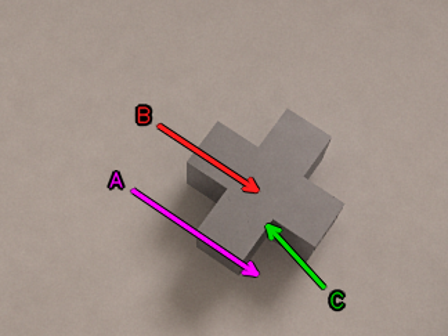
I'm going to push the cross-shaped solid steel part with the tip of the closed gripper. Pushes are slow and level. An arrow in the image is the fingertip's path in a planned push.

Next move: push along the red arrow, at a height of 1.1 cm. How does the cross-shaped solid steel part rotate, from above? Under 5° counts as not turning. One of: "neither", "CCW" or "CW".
neither
